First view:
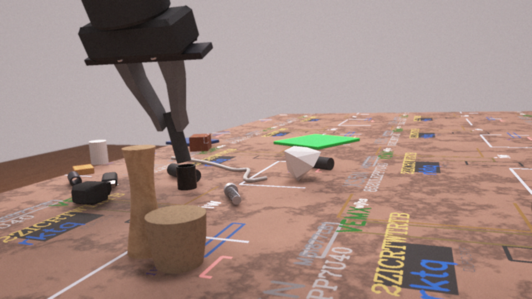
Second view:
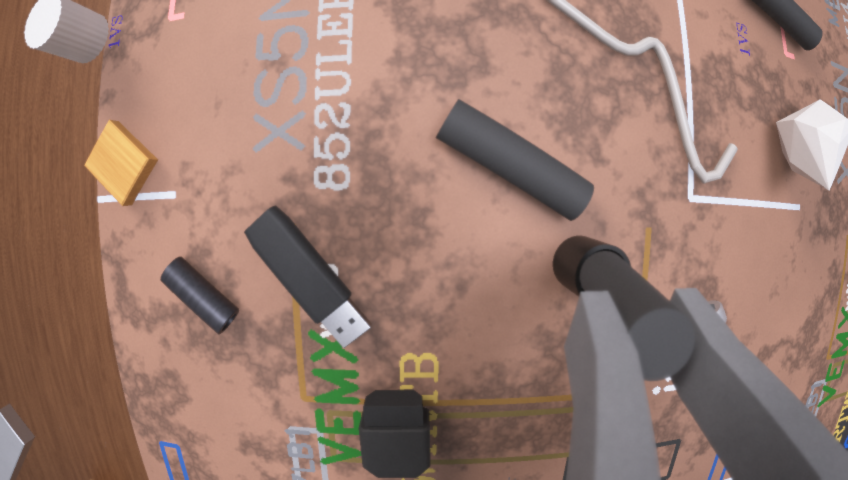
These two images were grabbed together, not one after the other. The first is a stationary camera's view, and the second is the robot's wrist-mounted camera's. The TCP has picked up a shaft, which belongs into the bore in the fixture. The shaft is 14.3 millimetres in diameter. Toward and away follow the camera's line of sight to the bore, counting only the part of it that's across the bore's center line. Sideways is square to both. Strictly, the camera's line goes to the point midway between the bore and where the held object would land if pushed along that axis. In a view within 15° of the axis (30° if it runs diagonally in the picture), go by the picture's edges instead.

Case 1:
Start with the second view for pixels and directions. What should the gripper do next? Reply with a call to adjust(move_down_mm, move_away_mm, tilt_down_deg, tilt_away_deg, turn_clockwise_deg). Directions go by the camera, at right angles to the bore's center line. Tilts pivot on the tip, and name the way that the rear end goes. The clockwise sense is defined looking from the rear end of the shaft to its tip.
adjust(0.1, 2.2, -7, 9, 0)
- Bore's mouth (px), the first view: [185, 165]
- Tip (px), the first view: [184, 161]
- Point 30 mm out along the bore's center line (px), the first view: [183, 135]
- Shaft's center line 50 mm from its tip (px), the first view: [170, 112]
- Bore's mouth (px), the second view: [604, 276]
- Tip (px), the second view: [603, 275]
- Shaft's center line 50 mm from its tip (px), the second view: [659, 345]
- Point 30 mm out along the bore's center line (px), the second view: [653, 301]
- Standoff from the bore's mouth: 4 mm
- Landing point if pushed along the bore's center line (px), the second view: [598, 272]
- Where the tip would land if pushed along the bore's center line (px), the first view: [184, 165]
